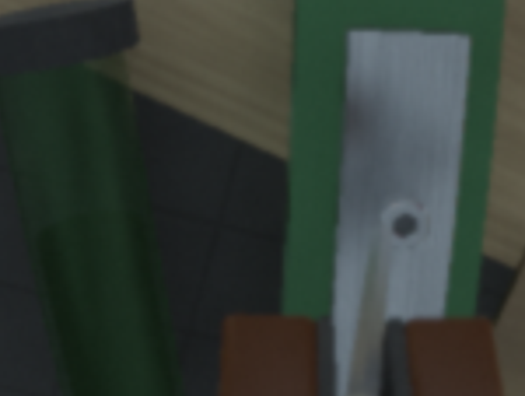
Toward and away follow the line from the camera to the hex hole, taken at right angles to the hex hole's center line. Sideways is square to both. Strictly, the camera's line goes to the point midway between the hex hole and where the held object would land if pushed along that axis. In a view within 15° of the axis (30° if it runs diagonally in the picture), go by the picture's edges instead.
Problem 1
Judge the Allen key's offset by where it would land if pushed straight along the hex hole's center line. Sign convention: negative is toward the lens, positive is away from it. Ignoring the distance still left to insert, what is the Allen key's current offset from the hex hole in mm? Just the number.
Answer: -4.1
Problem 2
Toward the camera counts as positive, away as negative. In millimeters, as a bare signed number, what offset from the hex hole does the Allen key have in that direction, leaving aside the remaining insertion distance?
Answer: 4.1
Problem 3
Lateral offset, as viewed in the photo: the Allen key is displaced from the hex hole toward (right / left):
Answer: Left
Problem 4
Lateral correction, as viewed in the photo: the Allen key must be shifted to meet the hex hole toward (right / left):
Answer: Right
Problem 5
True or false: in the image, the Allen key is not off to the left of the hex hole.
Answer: False
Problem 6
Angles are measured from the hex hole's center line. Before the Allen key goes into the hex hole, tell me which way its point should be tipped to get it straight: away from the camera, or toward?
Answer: Toward
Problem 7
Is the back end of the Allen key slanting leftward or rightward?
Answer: It slants leftward.
